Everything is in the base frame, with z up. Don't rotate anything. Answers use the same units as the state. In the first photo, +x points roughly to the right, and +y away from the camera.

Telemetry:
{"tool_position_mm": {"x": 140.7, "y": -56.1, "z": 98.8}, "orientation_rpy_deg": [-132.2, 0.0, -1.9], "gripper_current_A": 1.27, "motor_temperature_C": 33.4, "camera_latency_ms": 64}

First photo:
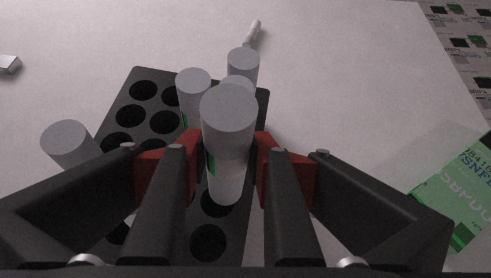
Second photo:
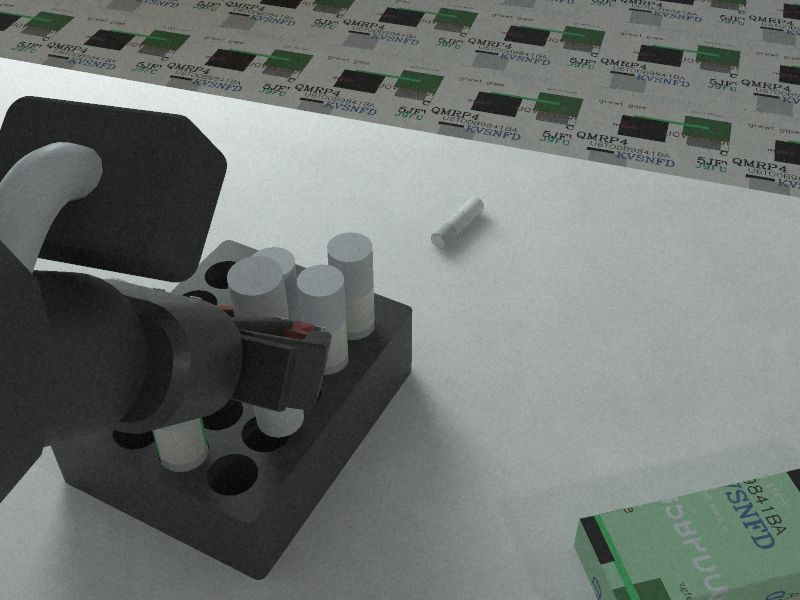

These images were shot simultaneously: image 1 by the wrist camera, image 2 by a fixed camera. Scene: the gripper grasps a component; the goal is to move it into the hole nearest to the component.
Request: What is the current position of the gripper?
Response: {"x": 140.7, "y": -56.1, "z": 98.8}
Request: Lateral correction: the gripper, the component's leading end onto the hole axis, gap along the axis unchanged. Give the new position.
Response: {"x": 135.9, "y": -61.8, "z": 98.8}
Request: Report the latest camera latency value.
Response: 64 ms
